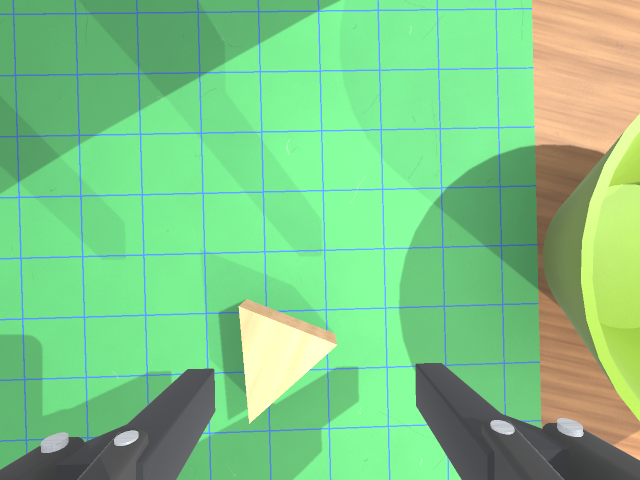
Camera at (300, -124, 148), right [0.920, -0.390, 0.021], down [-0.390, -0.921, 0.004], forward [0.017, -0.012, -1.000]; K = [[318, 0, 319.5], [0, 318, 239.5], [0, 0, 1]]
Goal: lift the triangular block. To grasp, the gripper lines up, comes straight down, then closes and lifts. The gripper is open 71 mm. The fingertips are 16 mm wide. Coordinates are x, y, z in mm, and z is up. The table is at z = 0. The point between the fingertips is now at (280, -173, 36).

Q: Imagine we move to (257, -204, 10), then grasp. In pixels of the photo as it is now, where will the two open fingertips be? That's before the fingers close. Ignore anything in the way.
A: (212, 449) and (375, 444)

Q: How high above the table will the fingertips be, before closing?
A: 10 mm

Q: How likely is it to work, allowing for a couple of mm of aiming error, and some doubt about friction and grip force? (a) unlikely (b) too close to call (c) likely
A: a
